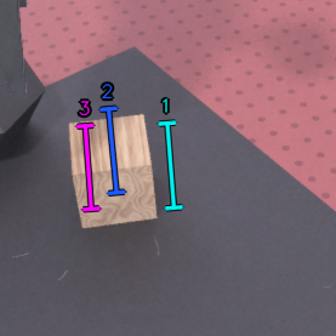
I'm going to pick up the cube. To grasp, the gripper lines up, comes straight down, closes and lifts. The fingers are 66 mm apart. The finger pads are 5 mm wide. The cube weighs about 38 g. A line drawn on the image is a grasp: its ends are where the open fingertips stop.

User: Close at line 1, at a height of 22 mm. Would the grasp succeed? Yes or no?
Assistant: No
